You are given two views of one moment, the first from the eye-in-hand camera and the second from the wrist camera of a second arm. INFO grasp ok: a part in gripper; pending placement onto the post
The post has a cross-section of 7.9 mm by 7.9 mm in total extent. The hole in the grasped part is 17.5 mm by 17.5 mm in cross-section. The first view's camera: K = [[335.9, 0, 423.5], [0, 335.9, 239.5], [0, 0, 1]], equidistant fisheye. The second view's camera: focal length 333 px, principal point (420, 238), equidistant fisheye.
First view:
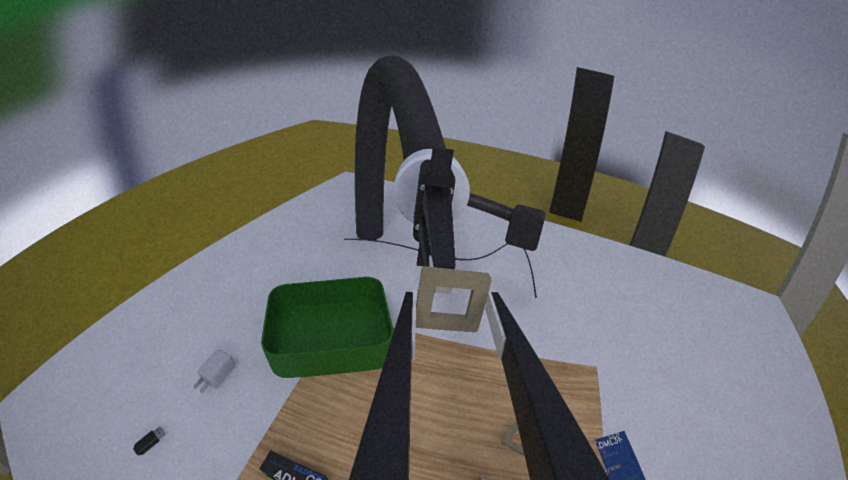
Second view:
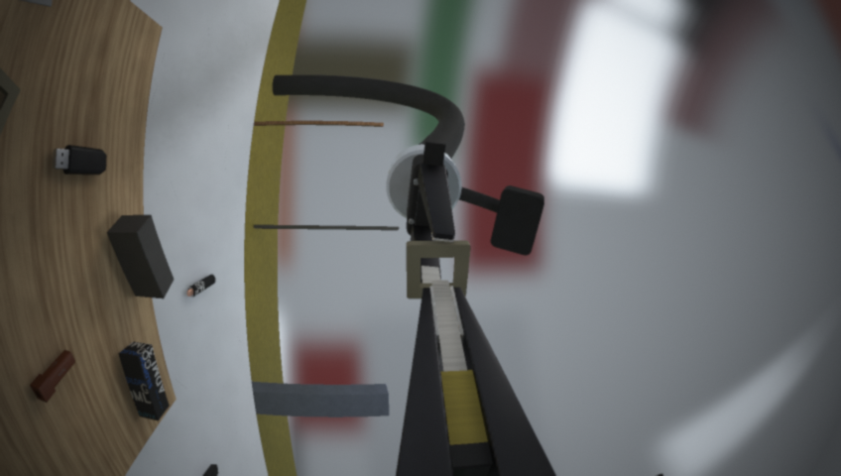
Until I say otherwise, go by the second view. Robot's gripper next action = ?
It's lined up and straight, so slide it straight on.
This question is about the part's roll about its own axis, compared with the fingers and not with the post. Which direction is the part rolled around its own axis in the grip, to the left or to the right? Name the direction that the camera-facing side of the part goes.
Left
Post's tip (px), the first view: (444, 286)
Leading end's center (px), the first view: (450, 298)
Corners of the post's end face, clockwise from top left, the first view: (437, 279), (453, 280), (450, 294), (435, 292)
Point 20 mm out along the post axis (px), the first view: (447, 310)
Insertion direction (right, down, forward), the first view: [-0.01, -0.41, 0.91]
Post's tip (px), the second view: (439, 287)
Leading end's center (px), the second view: (437, 273)
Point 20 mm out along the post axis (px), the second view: (436, 267)
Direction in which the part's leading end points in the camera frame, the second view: [0.04, 0.41, -0.91]
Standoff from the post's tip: 9 mm
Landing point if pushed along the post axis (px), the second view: (439, 282)
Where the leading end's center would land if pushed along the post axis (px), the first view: (449, 287)
